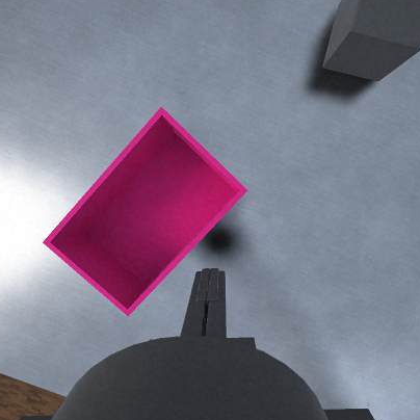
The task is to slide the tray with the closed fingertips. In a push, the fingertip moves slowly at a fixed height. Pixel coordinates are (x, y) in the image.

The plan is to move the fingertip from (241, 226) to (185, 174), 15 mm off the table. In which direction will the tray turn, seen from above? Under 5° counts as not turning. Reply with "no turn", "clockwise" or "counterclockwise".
counterclockwise
